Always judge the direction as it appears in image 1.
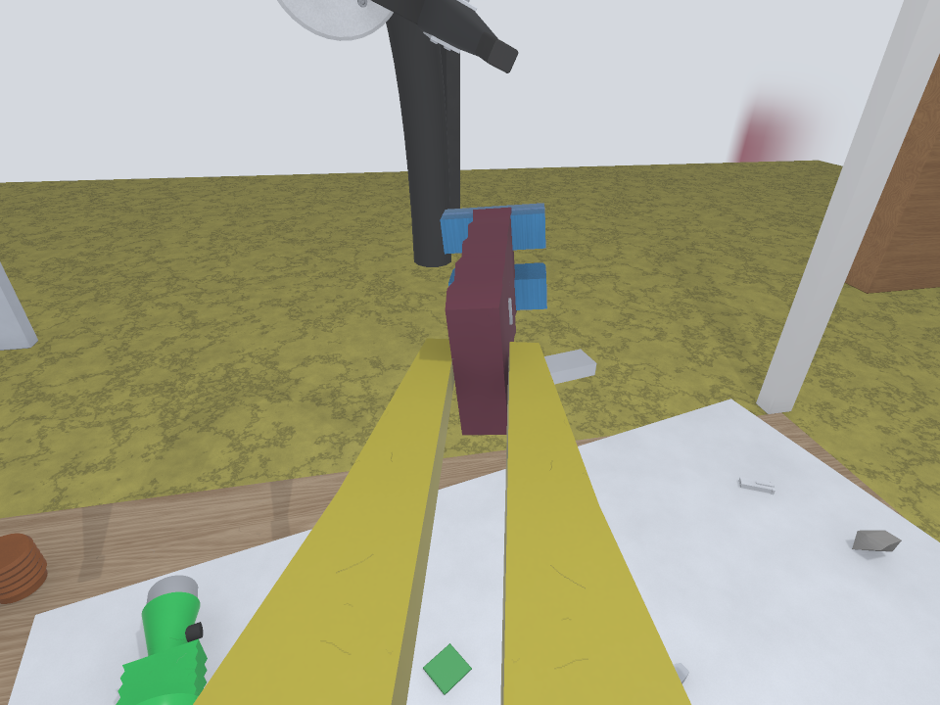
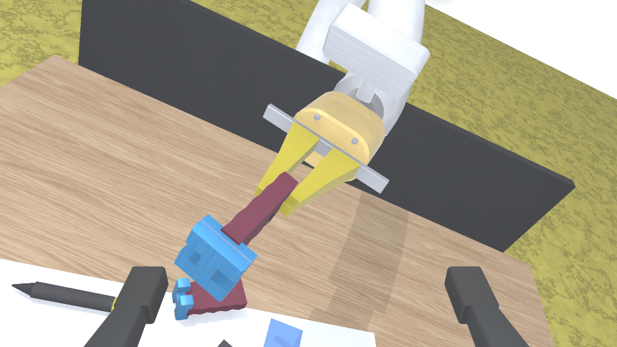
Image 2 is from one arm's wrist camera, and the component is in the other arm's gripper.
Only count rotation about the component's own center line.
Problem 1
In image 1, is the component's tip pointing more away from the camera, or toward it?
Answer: Away
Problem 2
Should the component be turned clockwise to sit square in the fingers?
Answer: Yes
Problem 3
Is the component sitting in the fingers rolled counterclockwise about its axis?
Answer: Yes
